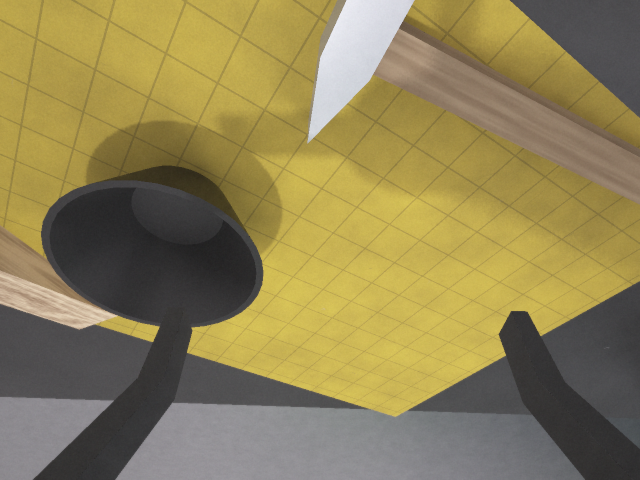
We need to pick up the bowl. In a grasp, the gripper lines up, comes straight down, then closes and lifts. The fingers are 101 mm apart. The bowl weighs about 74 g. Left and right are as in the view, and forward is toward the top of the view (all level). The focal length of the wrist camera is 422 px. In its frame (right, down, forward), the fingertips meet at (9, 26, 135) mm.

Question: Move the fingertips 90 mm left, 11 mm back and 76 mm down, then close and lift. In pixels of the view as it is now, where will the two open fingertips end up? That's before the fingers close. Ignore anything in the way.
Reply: (39, 198) and (255, 201)

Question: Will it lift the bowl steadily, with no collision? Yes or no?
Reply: Yes

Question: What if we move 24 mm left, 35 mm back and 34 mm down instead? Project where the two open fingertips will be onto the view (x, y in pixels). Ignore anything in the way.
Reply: (168, 303) and (400, 305)

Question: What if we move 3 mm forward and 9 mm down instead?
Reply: (193, 290) and (498, 294)

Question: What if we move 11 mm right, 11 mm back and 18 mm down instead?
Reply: (235, 296) and (509, 299)

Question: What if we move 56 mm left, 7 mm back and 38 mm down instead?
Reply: (74, 250) and (329, 253)

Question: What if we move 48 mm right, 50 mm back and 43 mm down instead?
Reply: (332, 307) and (544, 310)

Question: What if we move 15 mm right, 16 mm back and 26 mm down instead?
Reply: (252, 289) and (511, 292)

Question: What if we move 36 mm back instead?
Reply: (209, 376) and (475, 378)

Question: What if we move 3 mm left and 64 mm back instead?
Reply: (213, 408) and (451, 410)
